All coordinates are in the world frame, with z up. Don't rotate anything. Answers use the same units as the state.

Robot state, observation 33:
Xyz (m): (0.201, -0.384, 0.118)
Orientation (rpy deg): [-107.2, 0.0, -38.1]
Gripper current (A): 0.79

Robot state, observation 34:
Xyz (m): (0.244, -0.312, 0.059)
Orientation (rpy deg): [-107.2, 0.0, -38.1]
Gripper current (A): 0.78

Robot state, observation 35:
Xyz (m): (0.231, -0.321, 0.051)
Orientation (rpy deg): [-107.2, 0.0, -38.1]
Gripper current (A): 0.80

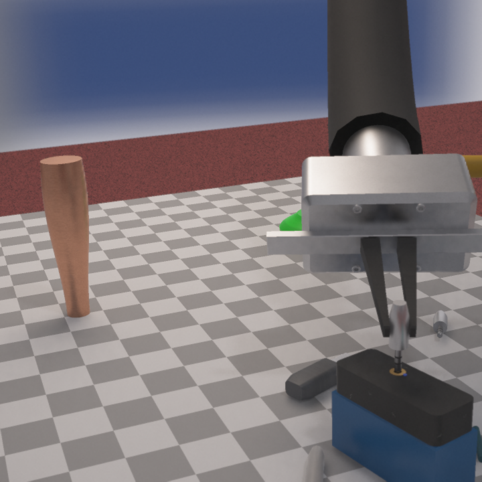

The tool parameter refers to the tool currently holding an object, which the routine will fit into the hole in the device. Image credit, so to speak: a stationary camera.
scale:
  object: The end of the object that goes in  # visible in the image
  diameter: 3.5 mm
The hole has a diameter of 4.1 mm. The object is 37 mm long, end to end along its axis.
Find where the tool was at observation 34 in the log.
(0.244, -0.312, 0.059)

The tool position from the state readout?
(0.231, -0.321, 0.051)

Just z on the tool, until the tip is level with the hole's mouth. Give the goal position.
(0.231, -0.321, 0.049)

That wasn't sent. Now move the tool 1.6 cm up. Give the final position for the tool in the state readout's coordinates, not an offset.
(0.231, -0.321, 0.067)
